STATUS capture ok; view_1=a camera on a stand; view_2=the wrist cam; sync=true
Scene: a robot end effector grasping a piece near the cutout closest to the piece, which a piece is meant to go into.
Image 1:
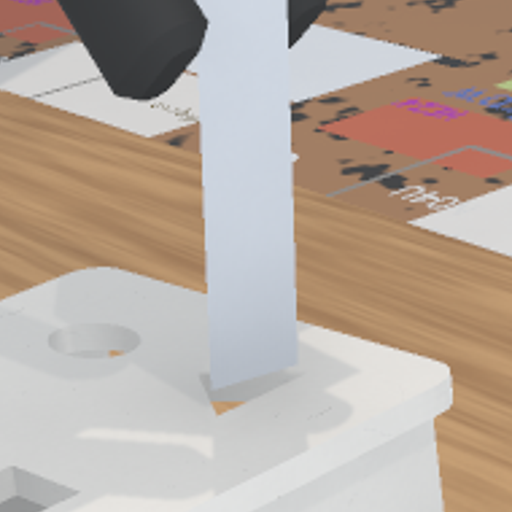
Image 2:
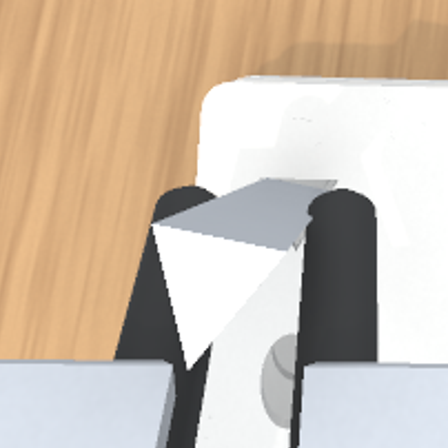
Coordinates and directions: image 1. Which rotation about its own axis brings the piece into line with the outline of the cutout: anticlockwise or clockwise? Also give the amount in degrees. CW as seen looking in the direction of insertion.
Anticlockwise, 10 degrees
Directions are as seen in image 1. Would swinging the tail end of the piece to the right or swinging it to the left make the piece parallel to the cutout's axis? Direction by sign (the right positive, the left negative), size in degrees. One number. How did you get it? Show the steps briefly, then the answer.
Tip at (240, 367)
30 mm back along its center line: (229, 81)
If it were straight, that would be at (200, 79)
The difference has a component of 28.2 px to the right
At about 10.53 px/mm, that's 28.2 / 10.53 = 2.7 mm
Its tail end leans asin(2.7 / 30) = 5° that way, so its tip points to the left
=> -5
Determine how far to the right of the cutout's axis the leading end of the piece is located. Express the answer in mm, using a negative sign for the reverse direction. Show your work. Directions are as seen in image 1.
Tip at (240, 367), cutout at (240, 387)
Gap along the axis ≈ 2.1 mm
Pushed straight in, it lands at (242, 386)
Its miss has a component of 2.4 px to the right
Scale that way ≈ 10.15 px/mm
Offset = 2.4 / 10.15 = 0.2 mm
=> +0.2
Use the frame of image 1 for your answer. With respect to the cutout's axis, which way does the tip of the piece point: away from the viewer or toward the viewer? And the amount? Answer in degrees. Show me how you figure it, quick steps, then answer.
If it were straight, the piece would be seen about 68° from end-on
It's seen about 65° from end-on
Its tail end leans 68 - 65 = 3° toward the viewer, so its tip points away from the viewer
=> Away, 3 degrees
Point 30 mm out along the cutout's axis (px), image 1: (200, 101)
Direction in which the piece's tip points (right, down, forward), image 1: [-0.01, 0.95, 0.30]
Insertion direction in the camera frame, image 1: [0.09, 0.96, 0.27]
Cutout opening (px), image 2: (298, 203)
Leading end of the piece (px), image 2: (295, 204)
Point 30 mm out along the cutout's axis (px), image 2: (284, 250)
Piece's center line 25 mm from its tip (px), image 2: (275, 222)
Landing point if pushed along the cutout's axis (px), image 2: (296, 202)
